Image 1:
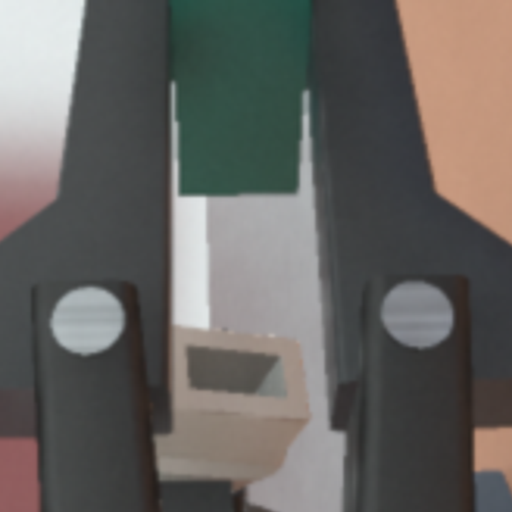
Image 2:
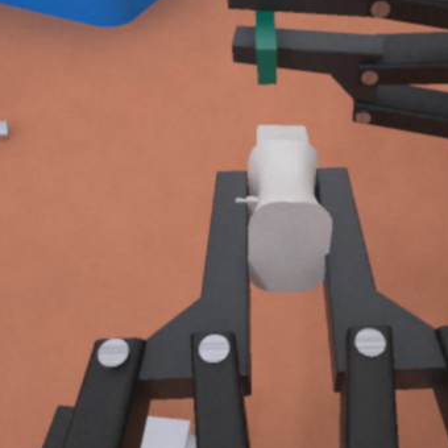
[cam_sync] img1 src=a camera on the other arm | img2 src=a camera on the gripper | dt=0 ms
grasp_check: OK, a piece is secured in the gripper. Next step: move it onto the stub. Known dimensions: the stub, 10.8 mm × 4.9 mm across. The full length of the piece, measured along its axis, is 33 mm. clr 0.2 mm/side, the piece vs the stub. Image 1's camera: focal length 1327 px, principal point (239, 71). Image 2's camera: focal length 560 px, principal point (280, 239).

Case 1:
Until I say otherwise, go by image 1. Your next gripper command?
Tilt the piece's tail end 19.8° right, pivoting on its leading end. Roll it 4.1° counterclockwise, as seen from its tail end. Move the piece 2.1 mm away from the camera. Then guide it straight on.
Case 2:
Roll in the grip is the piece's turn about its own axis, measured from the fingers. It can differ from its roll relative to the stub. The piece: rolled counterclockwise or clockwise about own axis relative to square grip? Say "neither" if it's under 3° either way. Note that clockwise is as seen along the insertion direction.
Clockwise
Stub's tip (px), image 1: (237, 174)
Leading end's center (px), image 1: (236, 371)
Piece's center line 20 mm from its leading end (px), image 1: (177, 458)
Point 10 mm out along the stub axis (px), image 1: (237, 239)
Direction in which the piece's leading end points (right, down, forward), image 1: [0.35, -0.66, -0.66]
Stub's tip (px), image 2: (266, 67)
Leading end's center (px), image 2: (280, 159)
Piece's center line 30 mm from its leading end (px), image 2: (287, 239)
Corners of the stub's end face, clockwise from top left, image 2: (256, 49), (276, 49), (276, 84), (257, 84)
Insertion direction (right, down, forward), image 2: [-0.04, -0.83, 0.56]
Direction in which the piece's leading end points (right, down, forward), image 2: [-0.05, -0.59, 0.81]
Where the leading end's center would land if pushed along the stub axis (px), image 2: (275, 67)
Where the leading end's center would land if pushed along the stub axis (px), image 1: (238, 192)
